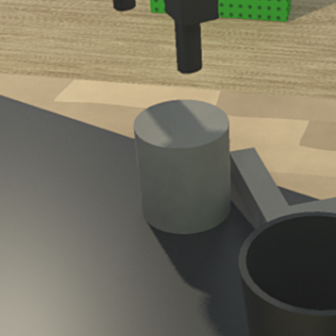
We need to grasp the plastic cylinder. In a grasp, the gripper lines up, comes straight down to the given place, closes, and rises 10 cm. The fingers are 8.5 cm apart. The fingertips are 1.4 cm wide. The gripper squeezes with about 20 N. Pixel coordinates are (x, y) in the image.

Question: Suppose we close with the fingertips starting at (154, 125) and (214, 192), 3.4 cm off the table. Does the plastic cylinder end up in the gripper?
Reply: Yes.
